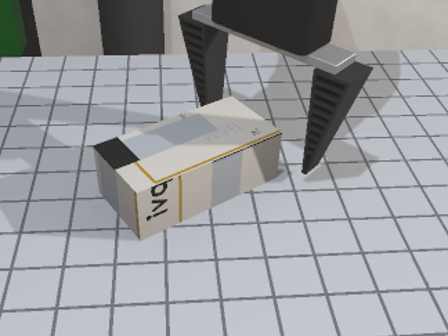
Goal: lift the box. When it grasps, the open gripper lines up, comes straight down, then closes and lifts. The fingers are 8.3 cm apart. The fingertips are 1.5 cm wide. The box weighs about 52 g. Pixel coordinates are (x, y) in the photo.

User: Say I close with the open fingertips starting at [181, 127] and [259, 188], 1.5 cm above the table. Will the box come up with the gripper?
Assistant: Yes.
